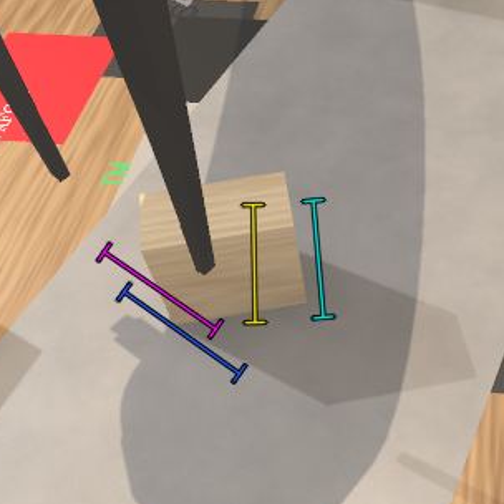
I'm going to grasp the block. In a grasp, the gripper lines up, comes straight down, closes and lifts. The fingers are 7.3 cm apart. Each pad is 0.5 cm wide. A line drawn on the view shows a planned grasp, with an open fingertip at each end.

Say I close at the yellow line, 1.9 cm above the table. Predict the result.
It's held firmly, and lifts cleanly.
